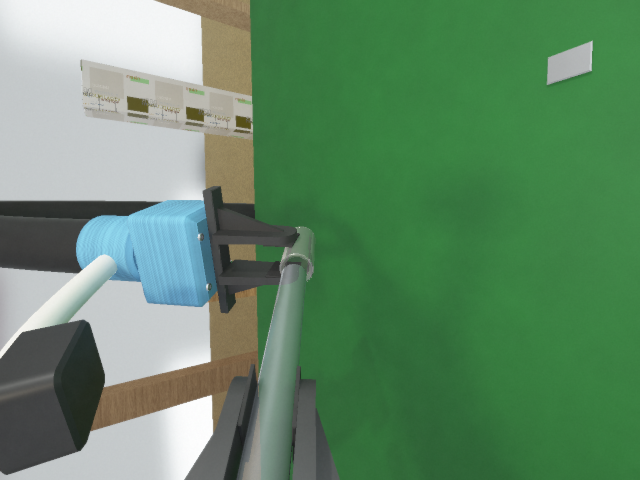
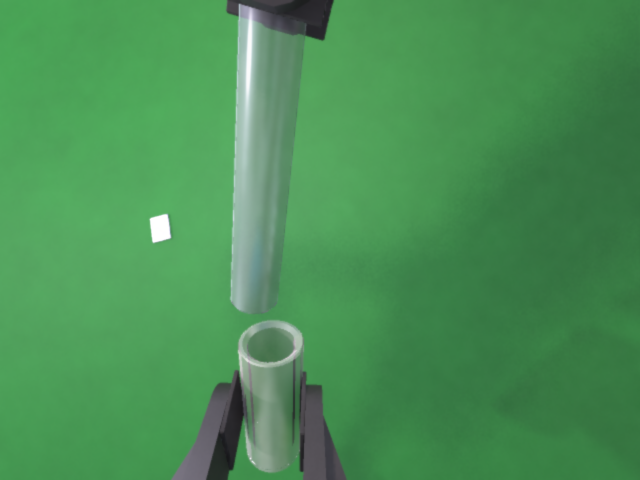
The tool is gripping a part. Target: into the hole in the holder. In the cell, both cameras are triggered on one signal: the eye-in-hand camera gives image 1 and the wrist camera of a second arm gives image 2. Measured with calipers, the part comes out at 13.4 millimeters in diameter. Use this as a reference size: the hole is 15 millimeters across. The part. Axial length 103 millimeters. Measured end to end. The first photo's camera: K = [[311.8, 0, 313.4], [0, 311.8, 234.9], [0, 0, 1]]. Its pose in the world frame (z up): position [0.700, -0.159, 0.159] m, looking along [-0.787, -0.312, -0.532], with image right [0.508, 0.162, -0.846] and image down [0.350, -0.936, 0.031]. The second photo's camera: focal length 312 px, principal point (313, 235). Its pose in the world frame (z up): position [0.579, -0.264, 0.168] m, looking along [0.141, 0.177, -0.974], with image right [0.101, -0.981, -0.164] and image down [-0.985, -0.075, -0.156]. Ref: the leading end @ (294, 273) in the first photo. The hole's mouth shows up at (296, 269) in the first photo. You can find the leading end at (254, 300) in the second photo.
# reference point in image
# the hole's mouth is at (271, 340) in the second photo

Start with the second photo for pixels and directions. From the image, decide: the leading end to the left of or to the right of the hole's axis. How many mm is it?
4.6 mm left
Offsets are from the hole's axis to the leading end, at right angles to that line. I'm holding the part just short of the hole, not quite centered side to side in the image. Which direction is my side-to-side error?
Leftward.
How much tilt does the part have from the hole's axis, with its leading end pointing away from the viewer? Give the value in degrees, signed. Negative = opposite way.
1
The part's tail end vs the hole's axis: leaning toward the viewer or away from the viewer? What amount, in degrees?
1° toward
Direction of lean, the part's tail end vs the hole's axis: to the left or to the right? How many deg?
6° right
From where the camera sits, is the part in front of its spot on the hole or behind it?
behind
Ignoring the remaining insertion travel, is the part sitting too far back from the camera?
Yes.
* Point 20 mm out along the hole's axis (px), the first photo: (293, 286)
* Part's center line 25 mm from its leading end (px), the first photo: (289, 303)
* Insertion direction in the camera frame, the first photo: [0.03, -0.35, 0.94]
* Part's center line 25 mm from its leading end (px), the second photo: (259, 221)
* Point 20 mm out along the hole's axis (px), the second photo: (270, 285)
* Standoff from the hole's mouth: 14.5 mm
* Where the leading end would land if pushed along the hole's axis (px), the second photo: (256, 339)
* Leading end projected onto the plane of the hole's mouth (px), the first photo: (296, 262)
